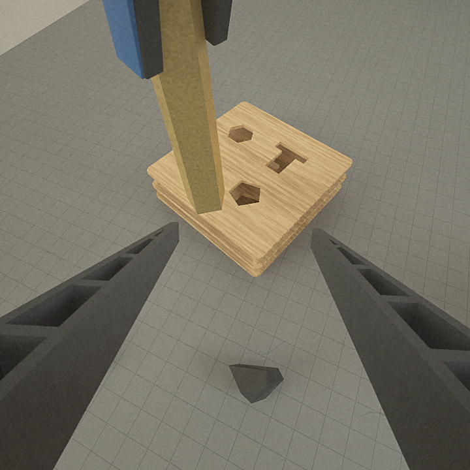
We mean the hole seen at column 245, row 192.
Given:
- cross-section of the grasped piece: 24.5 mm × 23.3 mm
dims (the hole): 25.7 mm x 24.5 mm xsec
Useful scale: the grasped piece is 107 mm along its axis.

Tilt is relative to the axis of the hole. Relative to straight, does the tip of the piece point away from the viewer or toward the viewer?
toward

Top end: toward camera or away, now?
away

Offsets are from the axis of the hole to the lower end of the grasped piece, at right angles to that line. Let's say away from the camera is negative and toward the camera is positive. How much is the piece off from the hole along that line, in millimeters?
+27.2 mm

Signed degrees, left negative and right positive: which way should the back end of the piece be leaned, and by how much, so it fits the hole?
+2°

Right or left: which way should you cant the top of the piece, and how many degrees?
Right, 2 degrees

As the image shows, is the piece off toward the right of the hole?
No

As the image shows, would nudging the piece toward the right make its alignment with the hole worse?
No

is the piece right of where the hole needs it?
no
